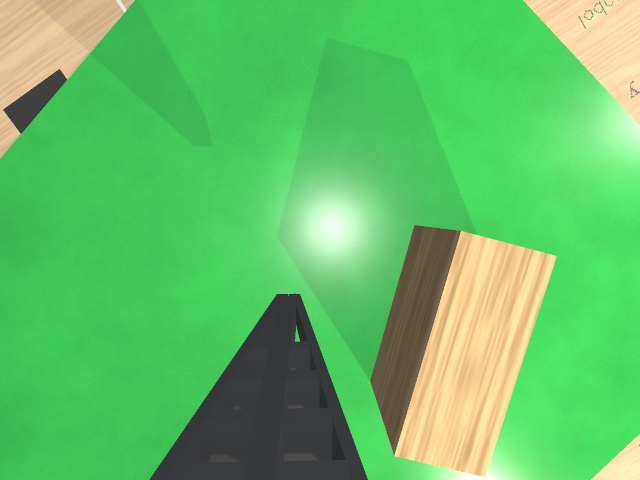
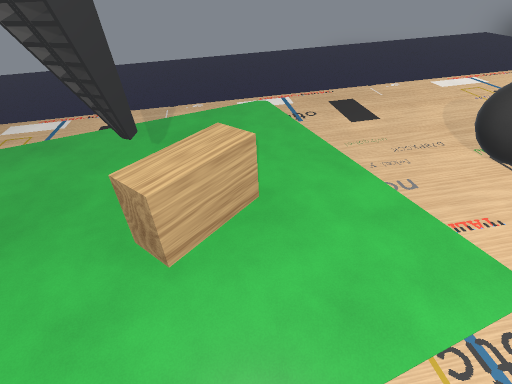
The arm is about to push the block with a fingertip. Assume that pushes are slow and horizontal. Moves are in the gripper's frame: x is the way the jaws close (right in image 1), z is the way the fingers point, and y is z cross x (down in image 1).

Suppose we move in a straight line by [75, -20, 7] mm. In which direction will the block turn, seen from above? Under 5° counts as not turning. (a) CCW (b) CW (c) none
b

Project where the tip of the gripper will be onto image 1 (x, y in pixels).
[498, 243]

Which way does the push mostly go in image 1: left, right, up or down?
right

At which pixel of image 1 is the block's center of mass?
[444, 331]
